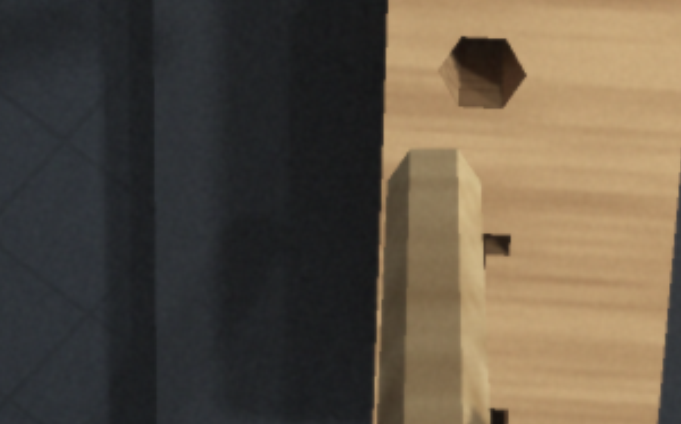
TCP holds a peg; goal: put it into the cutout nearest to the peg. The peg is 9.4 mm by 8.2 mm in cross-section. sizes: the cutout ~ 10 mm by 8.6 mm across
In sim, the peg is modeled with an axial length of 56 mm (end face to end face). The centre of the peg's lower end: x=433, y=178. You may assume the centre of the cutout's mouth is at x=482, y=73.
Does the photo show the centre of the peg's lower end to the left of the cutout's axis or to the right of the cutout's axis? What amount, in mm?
left, 5 mm
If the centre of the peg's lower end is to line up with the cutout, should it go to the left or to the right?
right
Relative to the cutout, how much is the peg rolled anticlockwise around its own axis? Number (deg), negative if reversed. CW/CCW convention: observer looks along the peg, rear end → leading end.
2
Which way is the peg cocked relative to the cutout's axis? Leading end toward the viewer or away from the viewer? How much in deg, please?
toward, 9°
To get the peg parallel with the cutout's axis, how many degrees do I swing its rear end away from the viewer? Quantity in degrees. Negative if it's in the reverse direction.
-9
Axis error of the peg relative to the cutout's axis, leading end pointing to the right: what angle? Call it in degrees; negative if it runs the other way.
-3
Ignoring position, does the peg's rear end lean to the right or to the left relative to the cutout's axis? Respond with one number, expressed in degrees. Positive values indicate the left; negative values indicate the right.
-3
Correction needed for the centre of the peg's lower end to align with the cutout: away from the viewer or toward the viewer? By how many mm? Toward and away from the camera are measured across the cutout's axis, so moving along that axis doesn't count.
toward, 3 mm
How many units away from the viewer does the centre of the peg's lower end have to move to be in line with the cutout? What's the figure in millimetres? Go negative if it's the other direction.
-3
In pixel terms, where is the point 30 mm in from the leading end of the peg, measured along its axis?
x=433, y=415
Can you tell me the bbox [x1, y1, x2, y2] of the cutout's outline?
[440, 36, 524, 109]
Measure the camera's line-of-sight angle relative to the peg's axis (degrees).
39°
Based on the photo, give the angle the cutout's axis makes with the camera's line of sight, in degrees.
27°
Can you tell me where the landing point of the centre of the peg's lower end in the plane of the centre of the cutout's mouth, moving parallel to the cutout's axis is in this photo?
x=440, y=93
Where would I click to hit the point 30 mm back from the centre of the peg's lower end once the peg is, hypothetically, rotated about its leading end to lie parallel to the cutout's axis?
x=418, y=370
